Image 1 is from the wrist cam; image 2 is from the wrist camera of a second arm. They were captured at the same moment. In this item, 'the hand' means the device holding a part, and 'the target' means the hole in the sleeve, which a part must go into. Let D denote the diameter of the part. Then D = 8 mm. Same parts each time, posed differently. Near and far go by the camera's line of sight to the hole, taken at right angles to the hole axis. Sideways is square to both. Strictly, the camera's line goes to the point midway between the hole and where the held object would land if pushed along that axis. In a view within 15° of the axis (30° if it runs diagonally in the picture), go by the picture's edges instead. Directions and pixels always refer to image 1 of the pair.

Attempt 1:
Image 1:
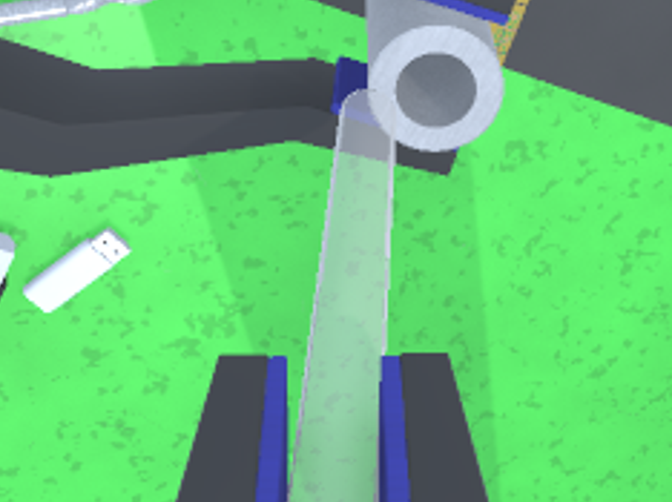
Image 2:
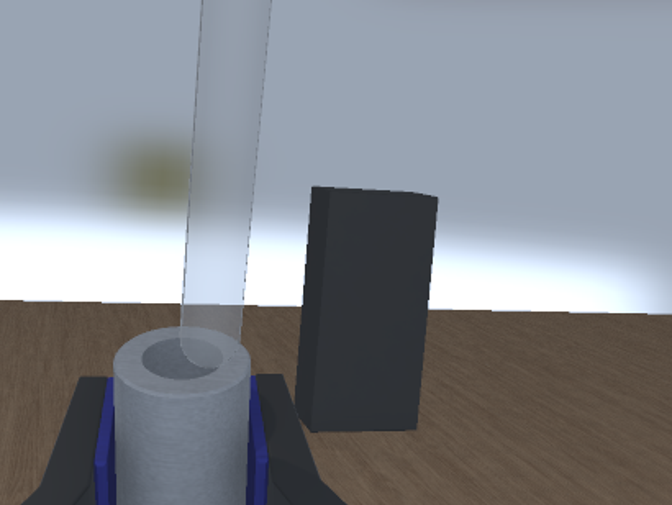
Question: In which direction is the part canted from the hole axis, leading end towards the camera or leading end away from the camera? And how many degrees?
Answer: 2.1° towards

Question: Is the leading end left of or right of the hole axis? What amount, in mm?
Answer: 9.9 mm left
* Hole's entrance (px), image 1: [436, 90]
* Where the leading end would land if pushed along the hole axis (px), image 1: [369, 92]

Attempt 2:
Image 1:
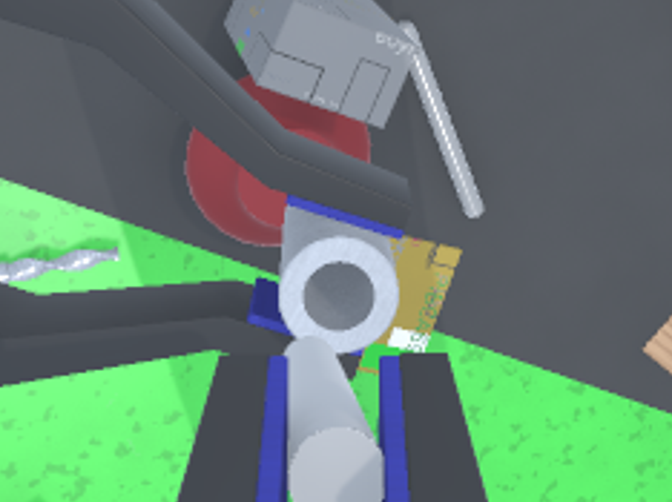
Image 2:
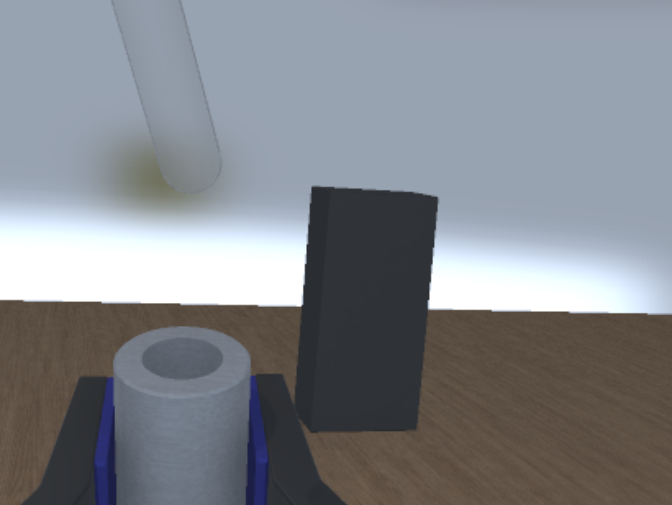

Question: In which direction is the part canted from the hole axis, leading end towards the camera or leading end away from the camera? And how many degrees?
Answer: 15.5° away

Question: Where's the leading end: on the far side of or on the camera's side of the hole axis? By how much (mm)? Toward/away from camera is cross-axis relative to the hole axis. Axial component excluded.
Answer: 0.3 mm to the far side

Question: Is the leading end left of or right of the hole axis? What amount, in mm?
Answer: 5.0 mm left
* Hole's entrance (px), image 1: [338, 296]
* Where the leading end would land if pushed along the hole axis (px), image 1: [308, 299]

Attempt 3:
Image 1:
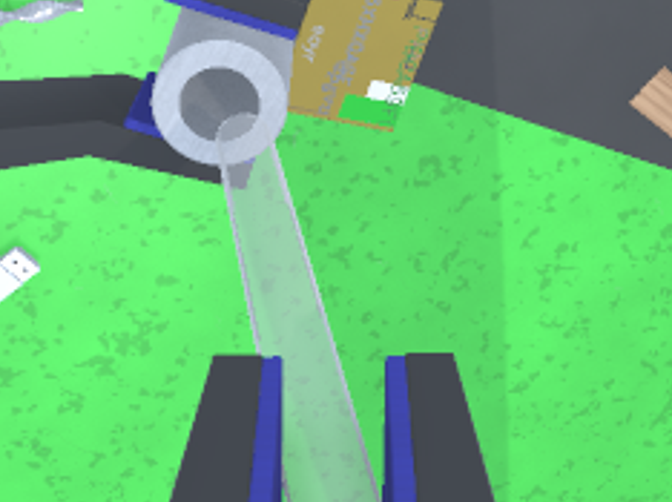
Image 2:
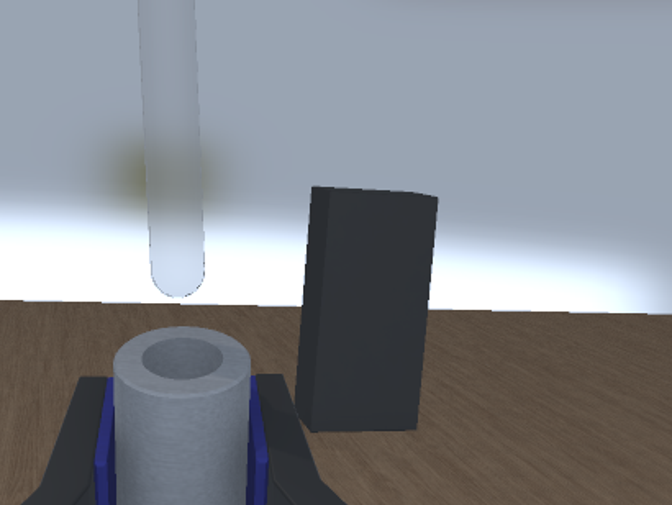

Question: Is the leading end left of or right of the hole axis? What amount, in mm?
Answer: 3.9 mm right
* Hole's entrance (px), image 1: [219, 104]
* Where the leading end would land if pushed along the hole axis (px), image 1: [245, 108]

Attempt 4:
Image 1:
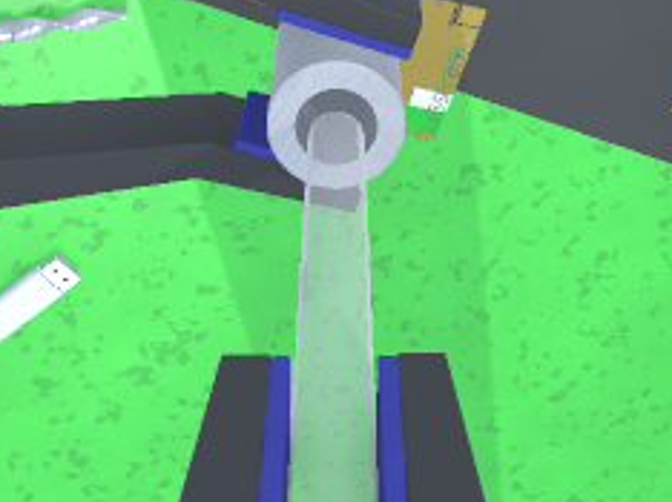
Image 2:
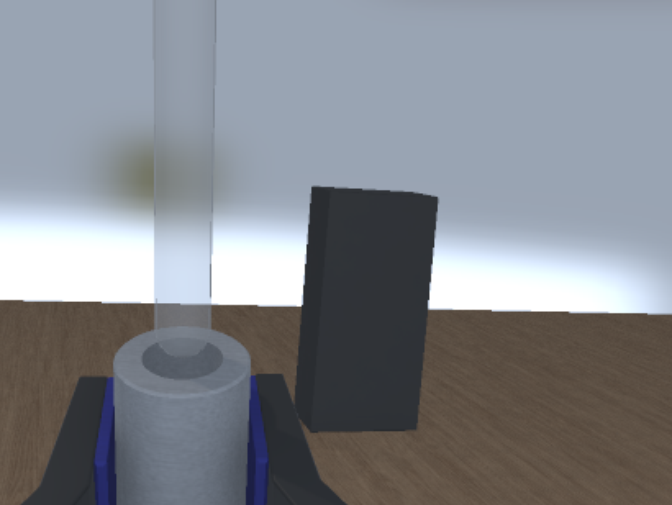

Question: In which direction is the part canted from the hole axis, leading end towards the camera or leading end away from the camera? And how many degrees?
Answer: 0.0°

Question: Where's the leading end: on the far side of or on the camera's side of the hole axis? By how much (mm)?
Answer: 0.0 mm

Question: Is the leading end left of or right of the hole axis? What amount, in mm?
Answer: 0.0 mm
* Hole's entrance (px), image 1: [336, 127]
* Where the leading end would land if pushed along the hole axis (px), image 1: [336, 127]

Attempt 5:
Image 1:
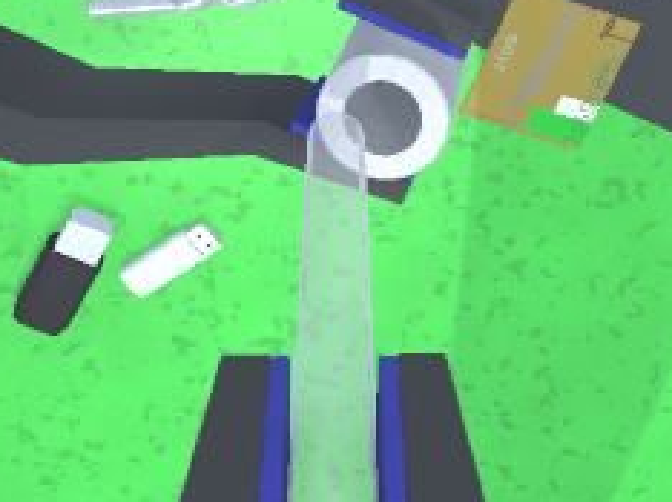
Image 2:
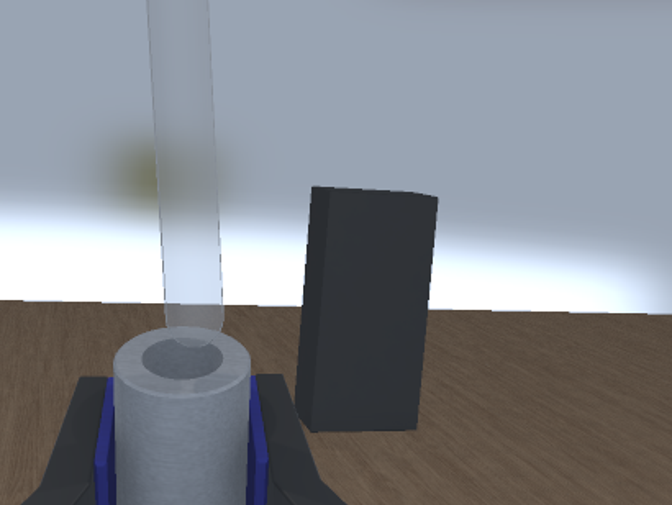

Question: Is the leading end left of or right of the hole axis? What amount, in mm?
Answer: 5.7 mm left
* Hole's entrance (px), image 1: [382, 118]
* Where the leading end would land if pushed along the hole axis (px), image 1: [342, 114]
